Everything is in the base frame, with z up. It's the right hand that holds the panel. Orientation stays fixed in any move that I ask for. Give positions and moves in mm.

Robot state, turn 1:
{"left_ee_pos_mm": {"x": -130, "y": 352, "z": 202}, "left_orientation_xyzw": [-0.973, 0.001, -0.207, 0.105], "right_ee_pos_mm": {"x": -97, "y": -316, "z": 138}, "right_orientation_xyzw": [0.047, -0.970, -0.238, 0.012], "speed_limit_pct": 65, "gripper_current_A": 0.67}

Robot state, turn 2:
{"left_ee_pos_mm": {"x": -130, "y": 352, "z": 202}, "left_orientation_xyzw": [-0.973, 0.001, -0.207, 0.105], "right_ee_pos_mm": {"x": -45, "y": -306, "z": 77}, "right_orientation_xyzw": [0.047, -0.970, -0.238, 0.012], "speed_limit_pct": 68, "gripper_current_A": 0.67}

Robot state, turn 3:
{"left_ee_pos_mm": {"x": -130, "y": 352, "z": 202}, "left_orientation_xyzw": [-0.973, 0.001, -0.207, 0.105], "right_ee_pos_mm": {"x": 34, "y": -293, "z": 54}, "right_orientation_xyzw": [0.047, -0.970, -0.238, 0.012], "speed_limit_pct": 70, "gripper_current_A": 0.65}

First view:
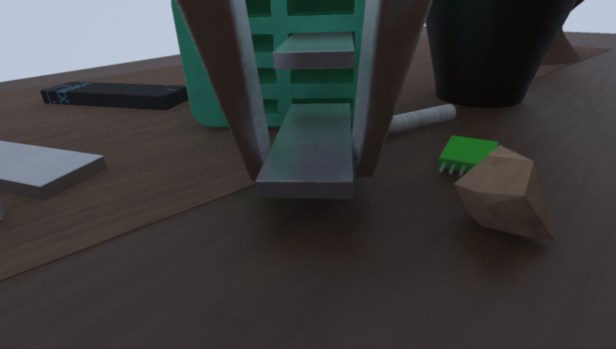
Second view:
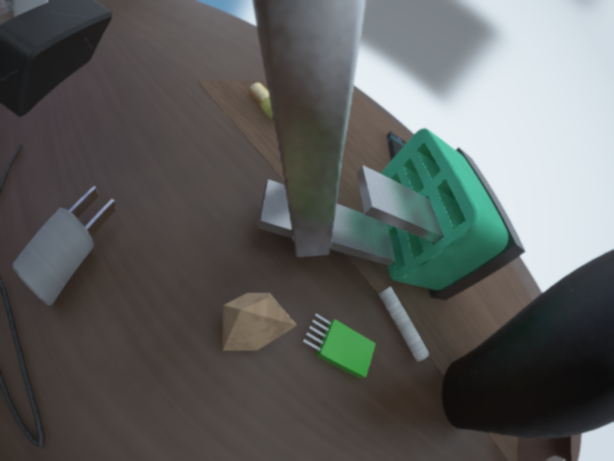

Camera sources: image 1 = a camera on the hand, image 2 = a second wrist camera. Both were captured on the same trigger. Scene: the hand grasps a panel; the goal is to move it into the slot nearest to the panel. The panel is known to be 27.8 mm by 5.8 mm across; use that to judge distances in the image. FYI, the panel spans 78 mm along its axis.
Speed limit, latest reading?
70%
